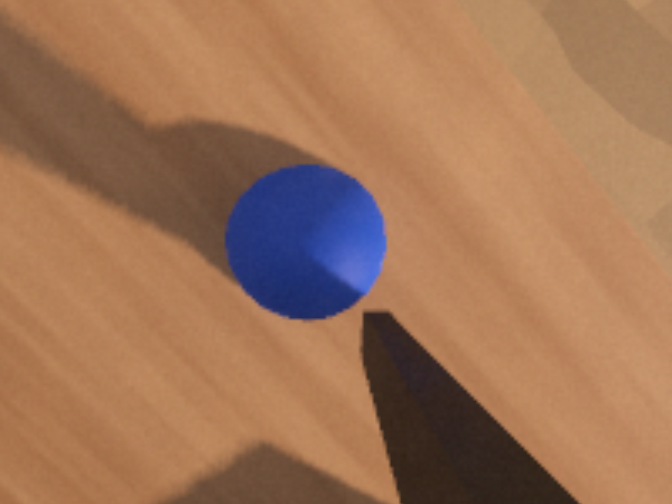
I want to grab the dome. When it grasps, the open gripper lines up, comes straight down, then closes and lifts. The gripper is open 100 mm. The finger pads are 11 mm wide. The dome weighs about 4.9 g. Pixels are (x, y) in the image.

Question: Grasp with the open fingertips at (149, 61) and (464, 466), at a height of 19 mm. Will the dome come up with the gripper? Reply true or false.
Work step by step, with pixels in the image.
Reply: Way in: clear.
Between the pads: nothing. They close 4 mm short of it.
Answer: false
